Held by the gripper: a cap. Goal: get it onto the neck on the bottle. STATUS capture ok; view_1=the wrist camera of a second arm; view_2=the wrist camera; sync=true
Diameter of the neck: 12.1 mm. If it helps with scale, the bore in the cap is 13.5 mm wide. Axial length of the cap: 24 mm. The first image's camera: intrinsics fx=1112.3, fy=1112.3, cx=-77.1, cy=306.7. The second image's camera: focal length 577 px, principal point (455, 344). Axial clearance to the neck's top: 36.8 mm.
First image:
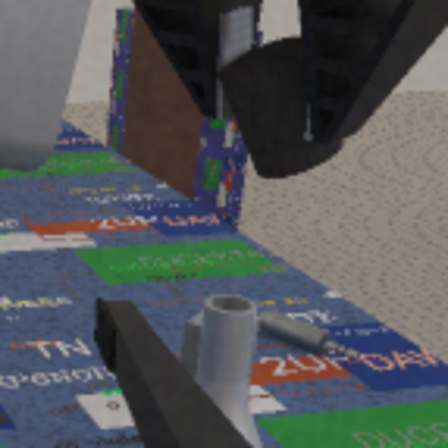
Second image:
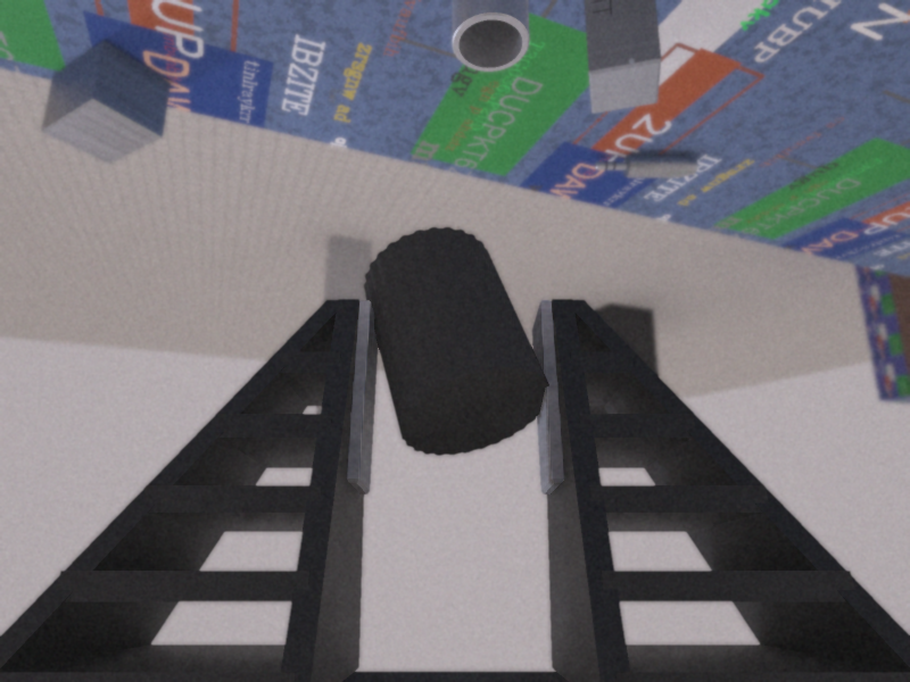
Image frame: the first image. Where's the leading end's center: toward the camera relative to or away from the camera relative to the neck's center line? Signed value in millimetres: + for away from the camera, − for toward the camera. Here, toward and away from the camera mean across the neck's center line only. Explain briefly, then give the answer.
The first image: leading end at (299, 157), neck at (231, 303)
The second image: leading end at (428, 277), neck at (490, 45)
Let g be the gap along the axis, d the offset away from the first image's camera, and s the offset to the right in the first image
s ≈ 10.5 mm
In the first image it looks 33.8 mm out along the axis: 0.93 g + 0.36 d - 0.01 s = 33.8
In the second image it looks -9.6 mm across the axis (right is positive): 0.53 d - 0.85 s = -9.6
Solving: g = 36.9 mm, d = -1.3 mm
So: -1.3
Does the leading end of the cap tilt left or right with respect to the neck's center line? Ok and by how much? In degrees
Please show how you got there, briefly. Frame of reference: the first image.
Leading end at (299, 157)
20 mm back along its center line: (268, 75)
If it were straight, that would be at (313, 65)
The difference has a component of 43.2 px left
At about 4.89 px/mm, that's 43.2 / 4.89 = 8.8 mm
Its rear end leans asin(8.8 / 20) = 26° that way, so its leading end points right
So: 26 degrees right
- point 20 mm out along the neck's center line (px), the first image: (241, 223)
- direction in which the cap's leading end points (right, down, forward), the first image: [0.45, 0.83, 0.33]
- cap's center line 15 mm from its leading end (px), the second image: (456, 356)
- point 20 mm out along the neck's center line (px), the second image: (491, 158)
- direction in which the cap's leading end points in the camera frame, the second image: [-0.27, -0.77, 0.58]
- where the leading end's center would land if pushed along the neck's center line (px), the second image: (432, 68)
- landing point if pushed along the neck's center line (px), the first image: (276, 311)
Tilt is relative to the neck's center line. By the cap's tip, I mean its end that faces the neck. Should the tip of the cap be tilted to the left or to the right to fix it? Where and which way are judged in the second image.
The tip should be tilted to the right.
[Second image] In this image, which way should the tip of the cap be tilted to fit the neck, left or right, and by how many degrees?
Right, 16 degrees
